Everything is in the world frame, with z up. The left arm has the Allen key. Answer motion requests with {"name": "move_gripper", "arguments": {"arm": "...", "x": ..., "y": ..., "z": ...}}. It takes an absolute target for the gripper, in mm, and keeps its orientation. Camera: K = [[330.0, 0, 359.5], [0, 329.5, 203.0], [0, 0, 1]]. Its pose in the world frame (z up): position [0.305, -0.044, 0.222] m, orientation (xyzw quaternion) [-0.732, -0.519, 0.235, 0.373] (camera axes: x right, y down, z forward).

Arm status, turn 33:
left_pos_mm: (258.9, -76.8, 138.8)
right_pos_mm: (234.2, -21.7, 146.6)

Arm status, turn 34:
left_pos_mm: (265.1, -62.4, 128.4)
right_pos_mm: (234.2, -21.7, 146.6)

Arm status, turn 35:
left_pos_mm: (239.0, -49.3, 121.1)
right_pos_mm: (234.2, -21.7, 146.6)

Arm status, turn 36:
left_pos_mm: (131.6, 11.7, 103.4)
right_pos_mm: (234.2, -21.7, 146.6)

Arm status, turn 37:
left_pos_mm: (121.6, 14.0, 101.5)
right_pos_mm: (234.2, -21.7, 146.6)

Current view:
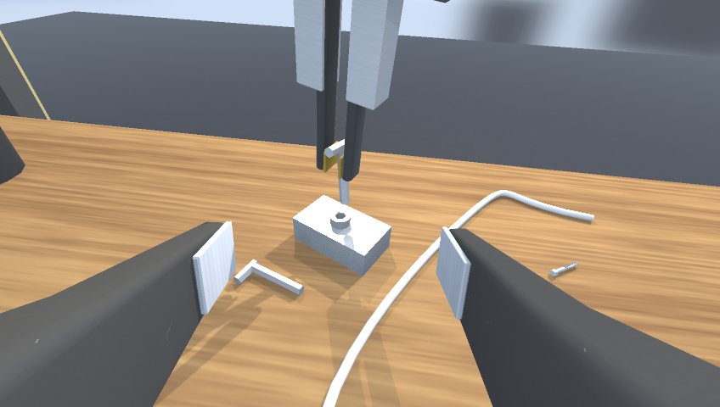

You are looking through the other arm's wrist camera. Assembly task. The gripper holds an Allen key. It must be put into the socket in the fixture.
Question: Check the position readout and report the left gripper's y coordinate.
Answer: 14.0 mm

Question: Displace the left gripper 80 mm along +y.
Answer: {"name": "move_gripper", "arguments": {"arm": "left", "x": 121.6, "y": 94.0, "z": 101.5}}

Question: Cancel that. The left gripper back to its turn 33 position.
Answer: {"name": "move_gripper", "arguments": {"arm": "left", "x": 258.9, "y": -76.8, "z": 138.8}}
